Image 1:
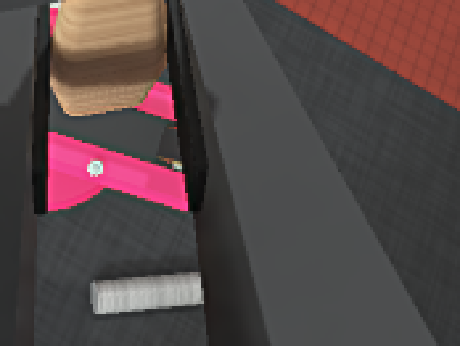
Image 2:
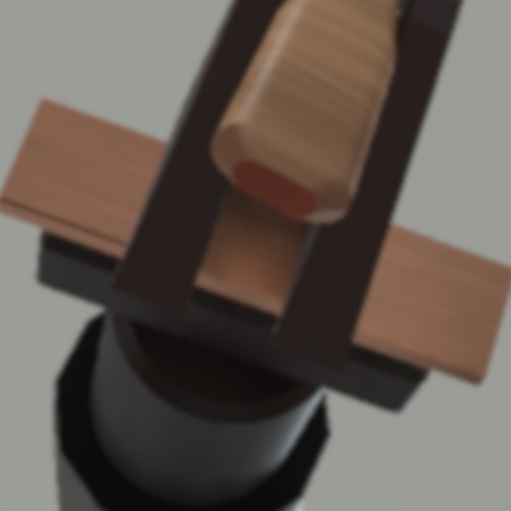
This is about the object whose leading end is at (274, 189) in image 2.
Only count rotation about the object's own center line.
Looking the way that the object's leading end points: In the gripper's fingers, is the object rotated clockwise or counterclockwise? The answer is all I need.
counterclockwise
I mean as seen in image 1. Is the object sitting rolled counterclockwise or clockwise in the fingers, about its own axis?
counterclockwise
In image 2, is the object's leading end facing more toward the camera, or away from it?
toward
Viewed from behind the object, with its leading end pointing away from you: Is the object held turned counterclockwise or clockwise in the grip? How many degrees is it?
counterclockwise, 9.1°
